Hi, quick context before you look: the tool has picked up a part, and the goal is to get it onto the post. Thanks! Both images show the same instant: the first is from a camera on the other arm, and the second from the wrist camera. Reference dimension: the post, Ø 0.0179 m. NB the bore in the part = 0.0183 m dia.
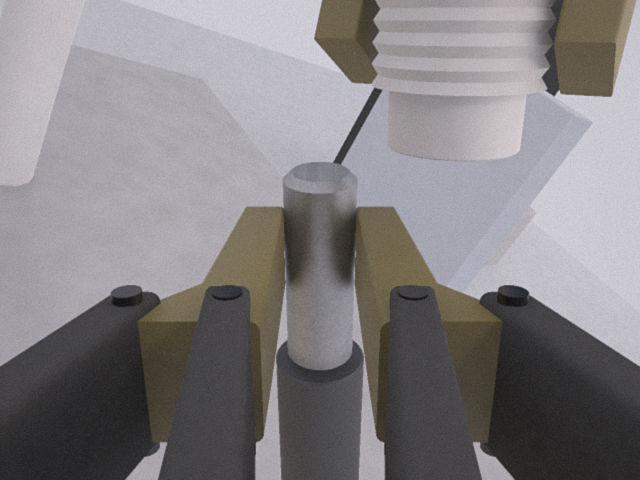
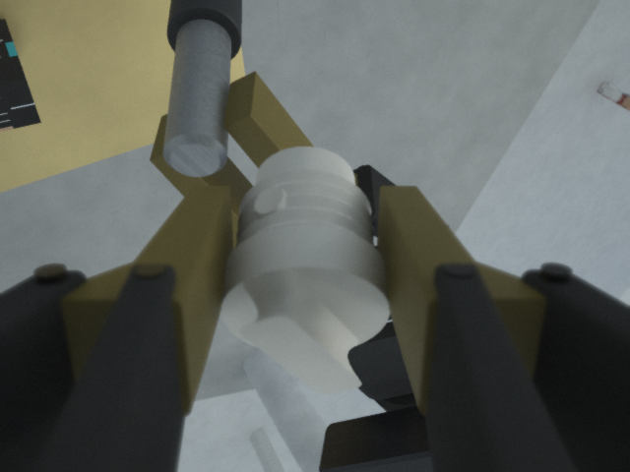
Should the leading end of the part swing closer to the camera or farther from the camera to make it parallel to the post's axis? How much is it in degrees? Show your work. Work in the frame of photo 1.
If it were straight, the part would be seen about 73° from end-on
It's seen about 78° from end-on
Its back end leans 78 - 73 = 5° farther from the camera, so its leading end points closer to the camera
Answer: Farther, 5°

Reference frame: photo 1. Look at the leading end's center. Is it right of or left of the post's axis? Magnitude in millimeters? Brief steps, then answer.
Leading end at [451, 146], post at [320, 171]
Gap along the axis ≈ 10.4 mm
Pushed straight on, it lands at [446, 193]
Its miss has a component of 127.2 px right
Scale that way ≈ 4.44 px/mm
Offset = 127.2 / 4.44 = 28.6 mm
Answer: Right, 28.6 mm

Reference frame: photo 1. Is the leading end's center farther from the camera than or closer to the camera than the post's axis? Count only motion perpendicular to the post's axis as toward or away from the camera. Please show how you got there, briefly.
Photo 1: leading end at [451, 146], post at [320, 171]
Photo 2: leading end at [305, 182], post at [195, 161]
Let g be the gap along the axis, d the offset away from photo 1's camera, and s the offset to the right in photo 1
s ≈ 28.6 mm
In photo 1 it looks 5.1 mm out along the axis: 0.94 g + 0.34 d - 0.04 s = 5.1
In photo 2 it looks 2.8 mm out along the axis: 0.75 g - 0.54 d - 0.37 s = 2.8
Solving: g = 10.4 mm, d = -10.4 mm
Answer: Closer
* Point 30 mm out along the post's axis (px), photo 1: [320, 38]
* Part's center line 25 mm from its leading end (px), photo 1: [462, 17]
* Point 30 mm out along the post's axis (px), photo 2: [188, 251]
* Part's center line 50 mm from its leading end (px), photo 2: [305, 349]
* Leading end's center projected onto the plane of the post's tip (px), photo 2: [303, 154]

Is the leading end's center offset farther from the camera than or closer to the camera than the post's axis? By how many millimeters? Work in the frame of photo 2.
Closer, 3.9 mm
